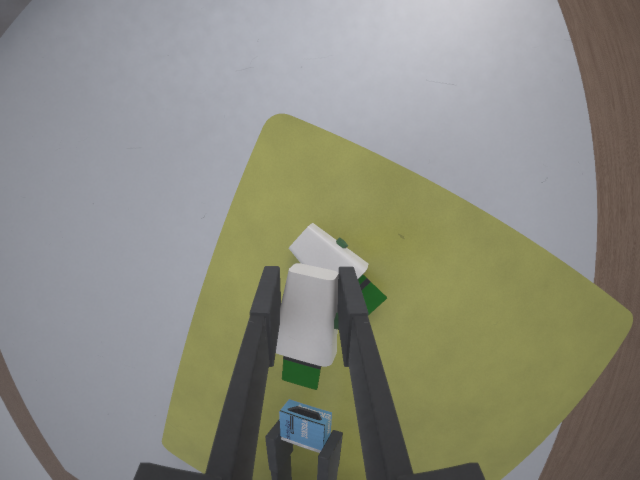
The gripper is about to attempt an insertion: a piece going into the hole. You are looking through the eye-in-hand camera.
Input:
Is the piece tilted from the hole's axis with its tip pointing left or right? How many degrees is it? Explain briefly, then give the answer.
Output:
Tip at (300, 383)
50 mm back along its center line: (311, 287)
If it were straight, that would be at (300, 284)
The difference has a component of 11.1 px right
At about 2.56 px/mm, that's 11.1 / 2.56 = 4.3 mm
Its back end leans asin(4.3 / 50) = 5° that way, so its tip points left
=> left, 5°
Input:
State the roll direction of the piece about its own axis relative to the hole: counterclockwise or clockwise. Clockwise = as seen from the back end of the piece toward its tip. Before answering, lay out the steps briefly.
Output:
Across its tip, its midline runs from (284, 378) to (317, 387)
Matched to the hole, that would run from (284, 376) to (316, 389)
So it's rolled about 7° counterclockwise
=> counterclockwise
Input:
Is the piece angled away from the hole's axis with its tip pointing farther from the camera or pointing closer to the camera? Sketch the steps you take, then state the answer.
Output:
Tip at (300, 383)
50 mm back along its center line: (311, 287)
If it were straight, that would be at (300, 284)
The difference has a component of 2.6 px closer to the camera
At about 0.95 px/mm, that's 2.6 / 0.95 = 2.7 mm
Its back end leans asin(2.7 / 50) = 3° that way, so its tip points farther from the camera
=> farther
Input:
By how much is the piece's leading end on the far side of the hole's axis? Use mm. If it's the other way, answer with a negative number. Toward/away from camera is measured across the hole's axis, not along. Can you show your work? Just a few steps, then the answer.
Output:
Tip at (300, 383), hole at (305, 412)
Gap along the axis ≈ 25.7 mm
Pushed straight in, it lands at (300, 420)
Its miss has a component of 7.9 px closer to the camera
Scale that way ≈ 1.32 px/mm
Offset = 7.9 / 1.32 = 6.0 mm
=> -6.0
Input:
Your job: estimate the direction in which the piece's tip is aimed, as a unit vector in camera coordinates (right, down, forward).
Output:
[-0.11, 0.95, 0.28]
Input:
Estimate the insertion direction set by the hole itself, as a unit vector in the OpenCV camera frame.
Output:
[-0.03, 0.97, 0.23]
